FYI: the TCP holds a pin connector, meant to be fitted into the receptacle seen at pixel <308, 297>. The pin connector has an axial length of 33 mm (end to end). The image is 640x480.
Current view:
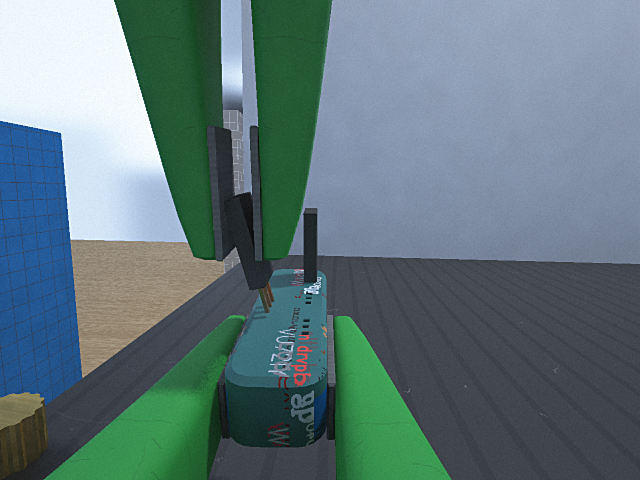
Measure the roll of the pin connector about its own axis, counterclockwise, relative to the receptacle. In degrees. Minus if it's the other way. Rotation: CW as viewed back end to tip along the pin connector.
-3.2
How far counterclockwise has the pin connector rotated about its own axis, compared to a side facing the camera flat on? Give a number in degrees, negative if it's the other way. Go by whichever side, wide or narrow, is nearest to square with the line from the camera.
-18.4
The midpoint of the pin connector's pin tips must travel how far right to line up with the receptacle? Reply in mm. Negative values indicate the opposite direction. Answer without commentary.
11.5
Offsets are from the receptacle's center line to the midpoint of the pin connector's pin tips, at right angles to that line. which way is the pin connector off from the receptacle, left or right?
left
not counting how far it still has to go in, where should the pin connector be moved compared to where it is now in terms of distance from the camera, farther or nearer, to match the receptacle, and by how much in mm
farther, 8.7 mm
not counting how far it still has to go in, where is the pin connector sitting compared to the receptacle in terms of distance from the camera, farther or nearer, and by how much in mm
nearer, 8.7 mm
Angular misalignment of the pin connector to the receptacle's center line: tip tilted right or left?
Right
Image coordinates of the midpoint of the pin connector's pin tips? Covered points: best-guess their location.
(270, 306)
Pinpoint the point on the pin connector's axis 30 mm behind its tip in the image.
(239, 205)
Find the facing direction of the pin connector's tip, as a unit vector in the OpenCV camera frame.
[0.24, 0.94, 0.25]
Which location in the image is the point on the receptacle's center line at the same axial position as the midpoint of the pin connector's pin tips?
(308, 293)
